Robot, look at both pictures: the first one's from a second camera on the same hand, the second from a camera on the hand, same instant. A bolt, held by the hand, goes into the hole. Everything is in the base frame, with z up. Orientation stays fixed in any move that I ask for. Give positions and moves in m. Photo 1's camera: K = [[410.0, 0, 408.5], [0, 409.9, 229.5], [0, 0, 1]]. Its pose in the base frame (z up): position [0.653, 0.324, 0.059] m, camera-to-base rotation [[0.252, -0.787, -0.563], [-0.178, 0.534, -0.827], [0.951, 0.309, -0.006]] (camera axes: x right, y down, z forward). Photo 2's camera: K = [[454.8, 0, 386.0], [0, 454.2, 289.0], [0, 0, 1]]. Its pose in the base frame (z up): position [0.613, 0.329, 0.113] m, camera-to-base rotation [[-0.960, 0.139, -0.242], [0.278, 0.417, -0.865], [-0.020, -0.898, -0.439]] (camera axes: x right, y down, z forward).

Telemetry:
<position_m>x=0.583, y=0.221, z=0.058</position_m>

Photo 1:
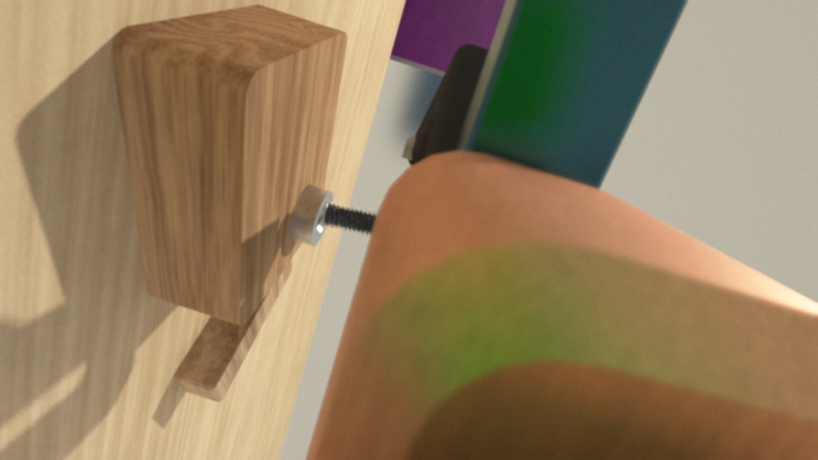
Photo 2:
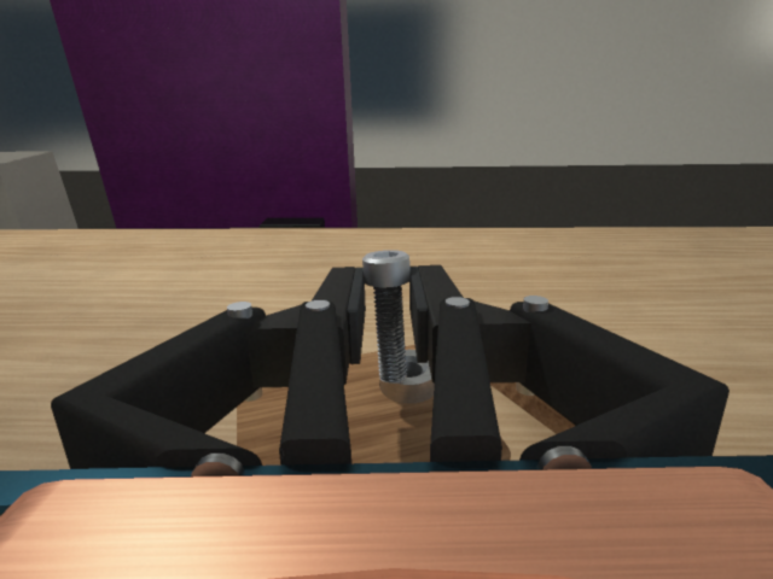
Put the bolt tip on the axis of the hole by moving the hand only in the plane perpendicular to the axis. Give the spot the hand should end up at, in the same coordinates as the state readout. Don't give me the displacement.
x=0.576, y=0.215, z=0.058
